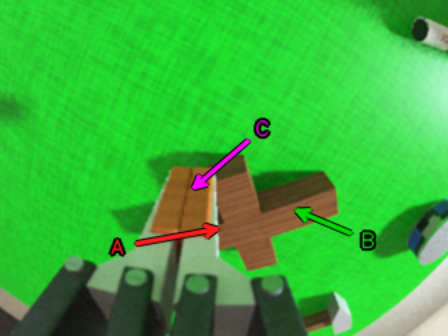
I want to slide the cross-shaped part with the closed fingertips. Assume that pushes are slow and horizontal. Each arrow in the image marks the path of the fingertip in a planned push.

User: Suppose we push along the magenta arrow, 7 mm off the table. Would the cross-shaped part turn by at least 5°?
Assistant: Yes
